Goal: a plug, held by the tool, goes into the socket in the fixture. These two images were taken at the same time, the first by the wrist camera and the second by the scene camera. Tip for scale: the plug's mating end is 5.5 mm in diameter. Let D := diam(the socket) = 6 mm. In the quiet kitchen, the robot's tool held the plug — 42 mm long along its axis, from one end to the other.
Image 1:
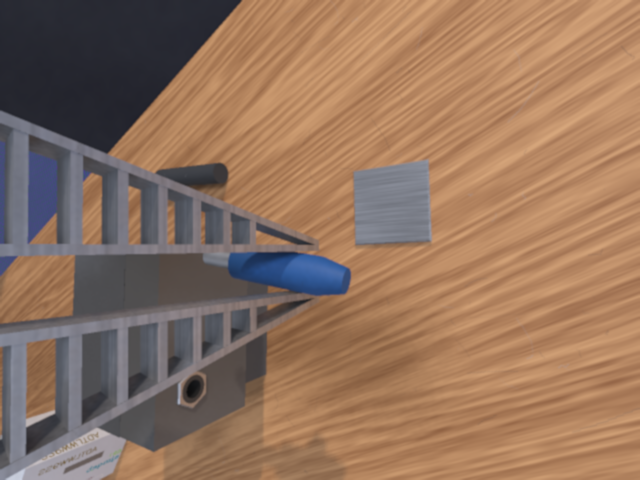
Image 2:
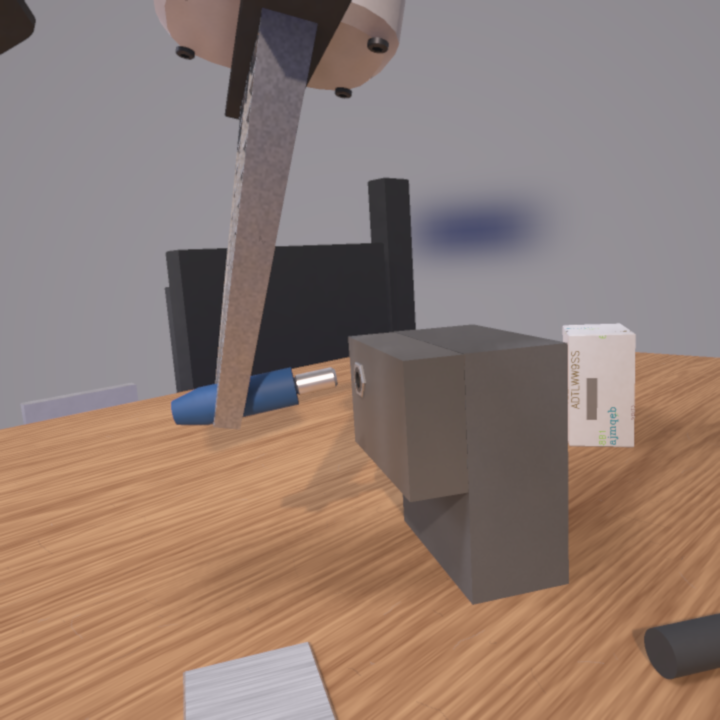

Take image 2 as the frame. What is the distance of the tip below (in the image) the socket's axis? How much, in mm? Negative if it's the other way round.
-1.6
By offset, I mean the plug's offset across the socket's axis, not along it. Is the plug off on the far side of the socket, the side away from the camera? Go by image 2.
No
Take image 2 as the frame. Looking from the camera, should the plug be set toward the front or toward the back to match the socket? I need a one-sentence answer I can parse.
It should be set toward the back.
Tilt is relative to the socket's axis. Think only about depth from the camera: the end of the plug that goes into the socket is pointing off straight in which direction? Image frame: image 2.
Toward the camera
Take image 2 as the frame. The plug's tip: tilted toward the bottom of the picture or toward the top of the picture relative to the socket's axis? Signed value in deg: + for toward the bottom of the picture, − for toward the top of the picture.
-6
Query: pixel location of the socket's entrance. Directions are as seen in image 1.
[193, 388]
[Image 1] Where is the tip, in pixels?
[207, 254]
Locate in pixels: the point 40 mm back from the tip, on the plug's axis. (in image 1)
[337, 279]
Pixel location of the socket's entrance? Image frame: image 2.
[357, 379]
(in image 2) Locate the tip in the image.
[336, 376]
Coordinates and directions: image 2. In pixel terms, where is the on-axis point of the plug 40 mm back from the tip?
[183, 410]
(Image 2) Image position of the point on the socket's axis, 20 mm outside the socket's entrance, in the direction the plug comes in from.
[300, 386]
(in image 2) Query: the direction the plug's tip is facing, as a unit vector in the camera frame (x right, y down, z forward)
[0.97, -0.22, 0.08]
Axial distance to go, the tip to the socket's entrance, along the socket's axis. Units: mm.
16.6 mm
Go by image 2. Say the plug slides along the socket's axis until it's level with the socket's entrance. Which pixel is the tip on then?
[396, 370]
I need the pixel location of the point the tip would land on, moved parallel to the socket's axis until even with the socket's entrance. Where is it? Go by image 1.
[169, 254]
